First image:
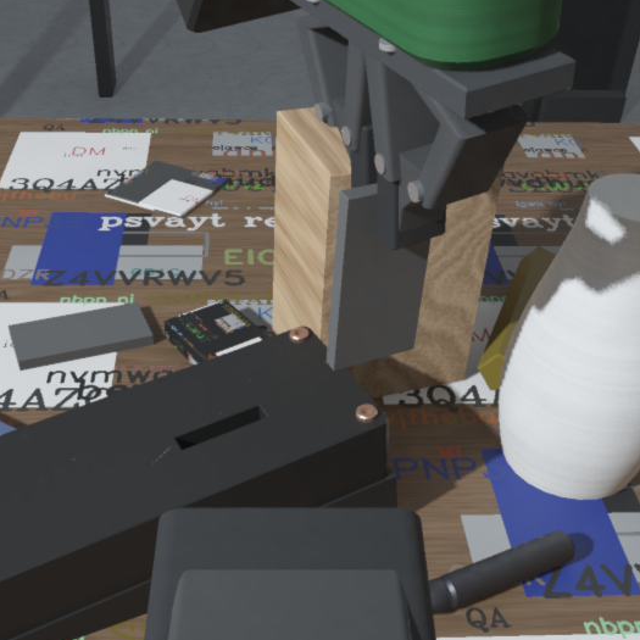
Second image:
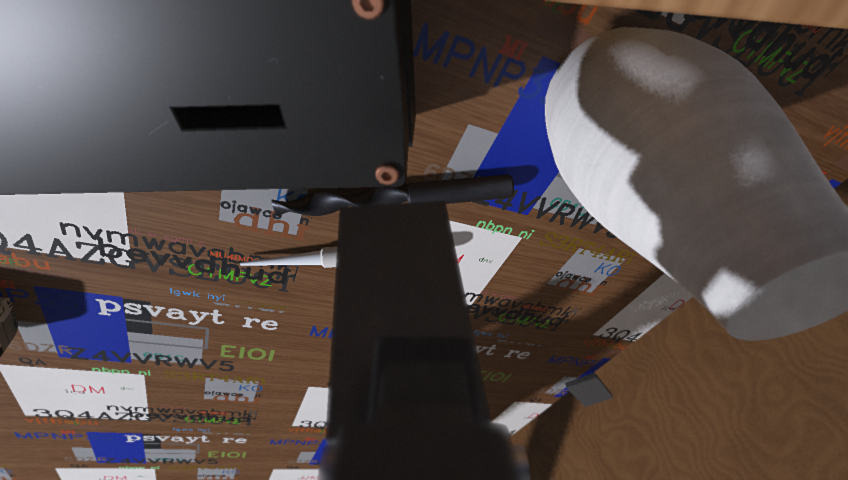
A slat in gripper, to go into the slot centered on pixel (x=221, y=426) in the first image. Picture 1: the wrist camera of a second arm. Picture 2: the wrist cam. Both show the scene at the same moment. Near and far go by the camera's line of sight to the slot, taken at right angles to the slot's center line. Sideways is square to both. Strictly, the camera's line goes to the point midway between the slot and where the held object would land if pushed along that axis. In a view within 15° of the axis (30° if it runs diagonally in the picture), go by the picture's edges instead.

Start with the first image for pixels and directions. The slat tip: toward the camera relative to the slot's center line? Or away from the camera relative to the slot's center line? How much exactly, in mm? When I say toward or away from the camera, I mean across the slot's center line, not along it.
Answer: 2.5 mm away
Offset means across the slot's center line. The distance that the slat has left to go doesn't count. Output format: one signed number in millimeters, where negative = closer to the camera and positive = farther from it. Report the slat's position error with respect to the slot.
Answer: 2.5
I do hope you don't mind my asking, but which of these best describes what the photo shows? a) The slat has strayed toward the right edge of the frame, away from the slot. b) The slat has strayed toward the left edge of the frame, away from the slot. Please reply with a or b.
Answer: a
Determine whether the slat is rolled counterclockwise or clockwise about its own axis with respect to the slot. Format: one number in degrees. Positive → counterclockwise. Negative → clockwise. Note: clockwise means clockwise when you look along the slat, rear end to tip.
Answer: -1.5
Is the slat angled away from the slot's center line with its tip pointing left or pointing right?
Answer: Left
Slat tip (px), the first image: (370, 355)
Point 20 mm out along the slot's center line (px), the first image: (212, 374)
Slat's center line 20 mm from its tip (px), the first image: (377, 297)
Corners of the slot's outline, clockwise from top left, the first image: (175, 436), (258, 404), (267, 416), (182, 448)
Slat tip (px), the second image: (393, 210)
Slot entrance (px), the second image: (229, 118)
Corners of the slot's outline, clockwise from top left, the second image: (171, 108), (278, 105), (285, 127), (182, 129)
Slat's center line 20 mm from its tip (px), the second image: (398, 273)
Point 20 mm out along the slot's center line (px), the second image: (199, 162)
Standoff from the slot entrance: 19.7 mm
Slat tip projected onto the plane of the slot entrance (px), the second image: (397, 164)
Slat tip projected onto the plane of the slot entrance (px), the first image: (371, 406)
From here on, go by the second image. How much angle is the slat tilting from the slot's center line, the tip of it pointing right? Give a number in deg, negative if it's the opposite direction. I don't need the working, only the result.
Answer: -6.1
